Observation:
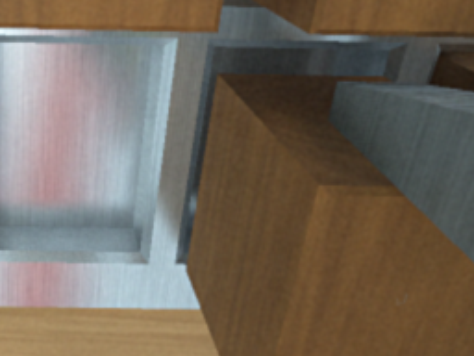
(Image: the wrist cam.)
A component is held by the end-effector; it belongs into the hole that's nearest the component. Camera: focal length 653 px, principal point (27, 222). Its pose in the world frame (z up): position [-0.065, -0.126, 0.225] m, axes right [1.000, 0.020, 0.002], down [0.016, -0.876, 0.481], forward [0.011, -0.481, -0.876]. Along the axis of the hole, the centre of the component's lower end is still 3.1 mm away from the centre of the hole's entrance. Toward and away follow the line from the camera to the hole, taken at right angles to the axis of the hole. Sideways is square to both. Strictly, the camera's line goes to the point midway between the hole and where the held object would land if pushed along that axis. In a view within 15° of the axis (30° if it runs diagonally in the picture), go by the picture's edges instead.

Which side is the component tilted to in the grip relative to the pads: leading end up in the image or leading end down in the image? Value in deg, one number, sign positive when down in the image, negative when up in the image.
0

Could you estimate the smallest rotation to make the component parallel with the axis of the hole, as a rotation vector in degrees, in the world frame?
[0, 0, 0]

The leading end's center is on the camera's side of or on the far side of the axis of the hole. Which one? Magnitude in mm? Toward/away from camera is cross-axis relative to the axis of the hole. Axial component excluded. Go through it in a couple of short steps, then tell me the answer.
Leading end at (275, 179), hole at (281, 163)
Gap along the axis ≈ 3.1 mm
Pushed straight in, it lands at (271, 173)
Its miss has a component of 2.3 px away from the camera
Scale that way ≈ 3.96 px/mm
Offset = 2.3 / 3.96 = 0.6 mm
Answer: Far side, 0.6 mm

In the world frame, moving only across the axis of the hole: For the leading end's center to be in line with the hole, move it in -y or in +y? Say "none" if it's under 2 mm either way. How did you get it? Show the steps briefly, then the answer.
Move right ≈ 2.9 mm, along [0.72, 0.70, 0.00]
Move away from the camera ≈ -0.6 mm, along [0.70, -0.72, 0.00]
y: 2.9 × 0.7 + -0.6 × -0.72 = 2.5 mm
Answer: +y

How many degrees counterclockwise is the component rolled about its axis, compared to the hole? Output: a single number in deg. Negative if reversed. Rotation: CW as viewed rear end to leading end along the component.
0

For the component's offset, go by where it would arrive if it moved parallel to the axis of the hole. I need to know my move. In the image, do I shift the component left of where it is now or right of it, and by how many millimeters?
Right of it, 2.9 mm

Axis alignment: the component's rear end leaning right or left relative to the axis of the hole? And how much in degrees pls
0°

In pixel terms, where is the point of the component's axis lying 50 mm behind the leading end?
(388, 322)

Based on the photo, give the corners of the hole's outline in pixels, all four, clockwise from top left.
(217, 49), (395, 52), (335, 259), (184, 257)

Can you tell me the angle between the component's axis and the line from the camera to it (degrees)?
32°

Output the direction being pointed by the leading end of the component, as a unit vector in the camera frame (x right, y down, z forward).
[0.00, -0.48, 0.88]

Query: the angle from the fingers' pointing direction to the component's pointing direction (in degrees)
0°

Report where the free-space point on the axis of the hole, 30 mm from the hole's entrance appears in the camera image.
(338, 231)

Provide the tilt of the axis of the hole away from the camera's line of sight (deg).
31°

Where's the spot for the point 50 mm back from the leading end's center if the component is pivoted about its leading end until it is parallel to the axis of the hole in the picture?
(388, 321)
